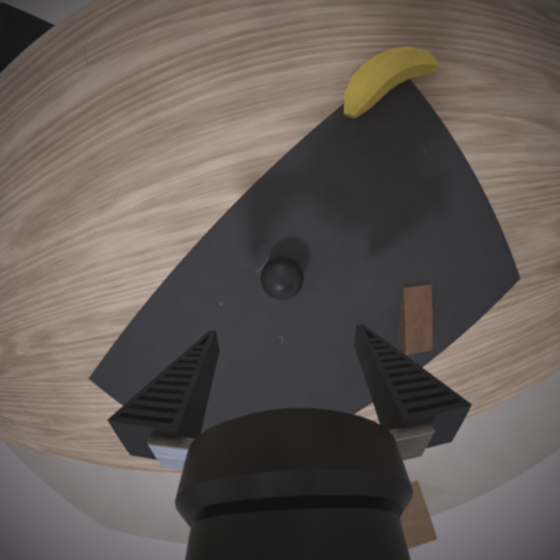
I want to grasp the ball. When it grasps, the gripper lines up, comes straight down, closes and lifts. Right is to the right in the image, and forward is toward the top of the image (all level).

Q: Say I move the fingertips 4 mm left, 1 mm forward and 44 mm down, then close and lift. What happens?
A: A finger catches its edge, and pushes it aside.
